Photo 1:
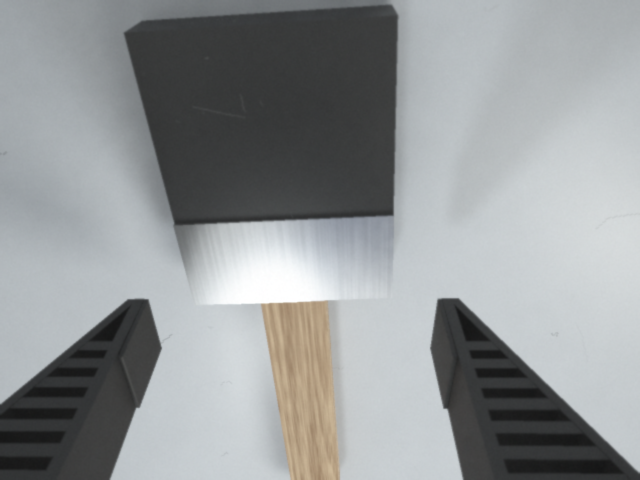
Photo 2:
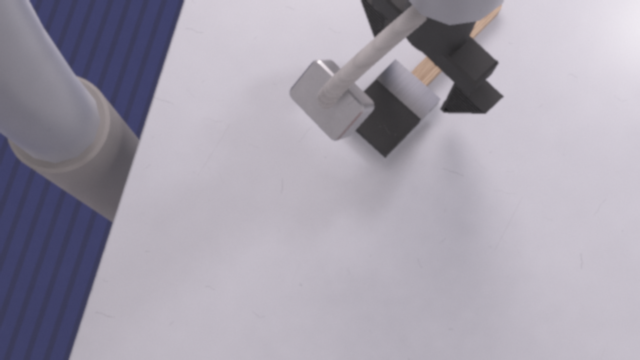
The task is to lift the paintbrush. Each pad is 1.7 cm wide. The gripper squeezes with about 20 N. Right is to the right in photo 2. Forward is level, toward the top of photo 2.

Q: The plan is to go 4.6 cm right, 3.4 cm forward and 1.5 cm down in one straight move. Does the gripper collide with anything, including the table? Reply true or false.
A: false
